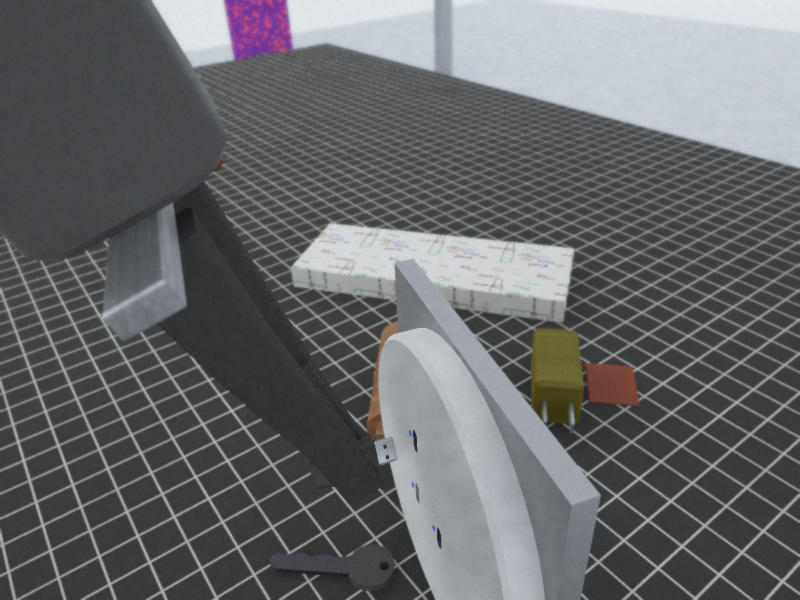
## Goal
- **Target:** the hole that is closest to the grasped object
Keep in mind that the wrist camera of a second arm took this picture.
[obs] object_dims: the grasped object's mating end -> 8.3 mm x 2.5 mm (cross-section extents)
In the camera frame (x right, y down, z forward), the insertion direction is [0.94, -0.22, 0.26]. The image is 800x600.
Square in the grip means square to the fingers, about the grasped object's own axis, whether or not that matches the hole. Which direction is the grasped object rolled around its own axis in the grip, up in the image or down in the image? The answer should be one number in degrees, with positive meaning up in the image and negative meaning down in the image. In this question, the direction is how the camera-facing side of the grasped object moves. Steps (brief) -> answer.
Across its tip, its midline runs from (392, 436) to (397, 459)
Square in the fingers, that would run from (394, 439) to (395, 456)
So it's rolled about 31° up in the image
Answer: 31
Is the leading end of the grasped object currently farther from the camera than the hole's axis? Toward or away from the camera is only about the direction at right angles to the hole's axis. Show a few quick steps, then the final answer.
Tip at (394, 448), hole at (415, 441)
Gap along the axis ≈ 6.5 mm
Pushed straight in, it lands at (412, 442)
Its miss has a component of 3.0 px farther from the camera
Scale that way ≈ 0.67 px/mm
Offset = 3.0 / 0.67 = 4.5 mm
Answer: Yes
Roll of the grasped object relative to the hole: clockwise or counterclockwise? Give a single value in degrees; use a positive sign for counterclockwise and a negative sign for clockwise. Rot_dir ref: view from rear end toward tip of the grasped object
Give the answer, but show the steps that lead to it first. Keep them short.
Across its tip, its midline runs from (392, 436) to (397, 459)
Matched to the hole, that would run from (394, 439) to (395, 456)
So it's rolled about 31° counterclockwise
Answer: 31
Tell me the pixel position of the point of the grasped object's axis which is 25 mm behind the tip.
(322, 469)
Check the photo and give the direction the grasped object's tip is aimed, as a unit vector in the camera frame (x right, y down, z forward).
[0.94, -0.22, 0.26]
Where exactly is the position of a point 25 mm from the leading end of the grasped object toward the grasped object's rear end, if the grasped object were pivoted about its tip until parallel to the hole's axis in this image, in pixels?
(322, 469)
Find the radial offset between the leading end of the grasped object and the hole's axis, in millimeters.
4.5 mm
